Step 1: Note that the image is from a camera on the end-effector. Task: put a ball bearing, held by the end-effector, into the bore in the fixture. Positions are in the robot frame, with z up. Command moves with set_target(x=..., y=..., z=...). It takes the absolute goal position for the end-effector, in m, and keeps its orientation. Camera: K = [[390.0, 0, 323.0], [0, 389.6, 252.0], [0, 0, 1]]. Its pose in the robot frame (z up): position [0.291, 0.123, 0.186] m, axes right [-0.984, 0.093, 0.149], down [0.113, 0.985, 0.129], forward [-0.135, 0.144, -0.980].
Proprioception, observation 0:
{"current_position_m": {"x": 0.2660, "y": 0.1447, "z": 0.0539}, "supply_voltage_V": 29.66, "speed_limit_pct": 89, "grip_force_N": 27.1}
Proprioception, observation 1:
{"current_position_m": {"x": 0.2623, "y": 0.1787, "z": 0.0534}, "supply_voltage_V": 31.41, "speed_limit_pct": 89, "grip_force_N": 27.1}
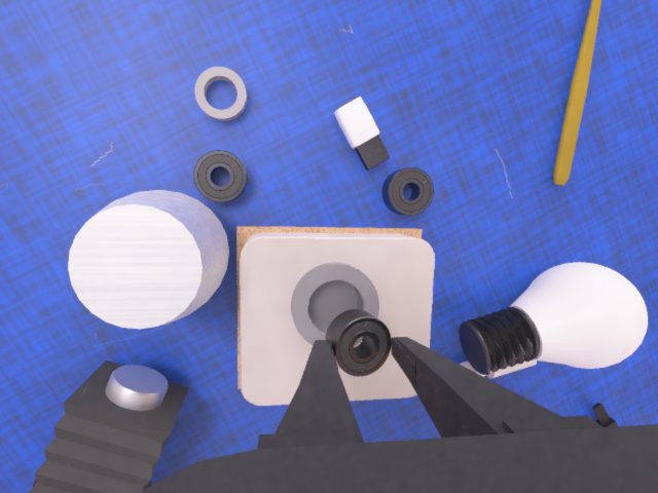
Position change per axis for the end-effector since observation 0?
{"x": -0.0037, "y": 0.0340, "z": -0.0005}
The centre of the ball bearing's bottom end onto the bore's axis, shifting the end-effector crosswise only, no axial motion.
set_target(x=0.2654, y=0.1706, z=0.0534)
